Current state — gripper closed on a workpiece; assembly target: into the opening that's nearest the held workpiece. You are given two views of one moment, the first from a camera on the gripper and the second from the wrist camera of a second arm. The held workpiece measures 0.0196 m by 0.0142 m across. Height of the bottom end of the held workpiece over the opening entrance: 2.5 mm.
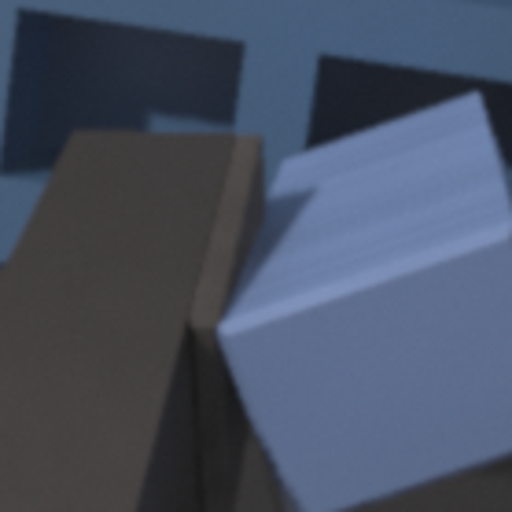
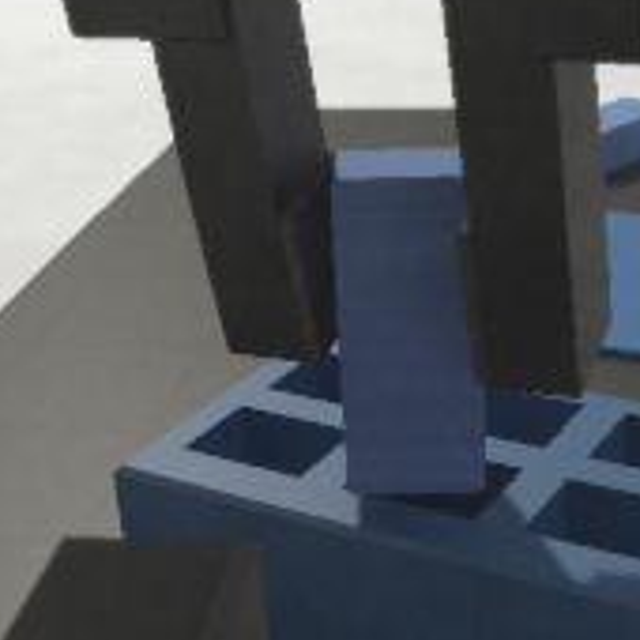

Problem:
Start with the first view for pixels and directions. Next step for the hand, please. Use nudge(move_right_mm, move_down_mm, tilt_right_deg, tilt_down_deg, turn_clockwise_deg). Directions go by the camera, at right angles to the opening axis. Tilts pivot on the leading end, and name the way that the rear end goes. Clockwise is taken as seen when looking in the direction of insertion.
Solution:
nudge(1.3, -3.2, 0, 0, 28)

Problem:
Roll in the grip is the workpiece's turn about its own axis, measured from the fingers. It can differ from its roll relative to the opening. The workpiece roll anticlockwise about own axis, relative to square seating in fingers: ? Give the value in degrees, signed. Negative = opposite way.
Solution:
+21
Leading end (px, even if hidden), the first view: (406, 192)
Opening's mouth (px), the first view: (418, 154)
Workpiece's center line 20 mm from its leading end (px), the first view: (405, 253)
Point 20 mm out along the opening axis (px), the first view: (420, 207)
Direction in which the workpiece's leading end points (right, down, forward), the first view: [0.00, -0.12, 0.99]
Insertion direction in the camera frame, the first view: [0.00, -0.12, 0.99]
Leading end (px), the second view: (417, 472)
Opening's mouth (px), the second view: (433, 478)
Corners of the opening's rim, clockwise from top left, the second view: (339, 487), (395, 439), (524, 468), (474, 520)
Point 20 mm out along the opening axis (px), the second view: (429, 355)
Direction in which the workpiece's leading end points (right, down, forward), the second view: [0.00, 0.89, 0.45]
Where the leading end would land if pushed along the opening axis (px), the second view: (417, 487)
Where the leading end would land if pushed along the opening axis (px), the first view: (406, 186)

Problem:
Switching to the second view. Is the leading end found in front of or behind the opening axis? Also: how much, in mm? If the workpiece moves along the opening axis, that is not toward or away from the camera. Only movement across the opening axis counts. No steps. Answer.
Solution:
3 mm in front

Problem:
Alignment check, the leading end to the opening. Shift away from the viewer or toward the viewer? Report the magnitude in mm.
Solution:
3 mm away
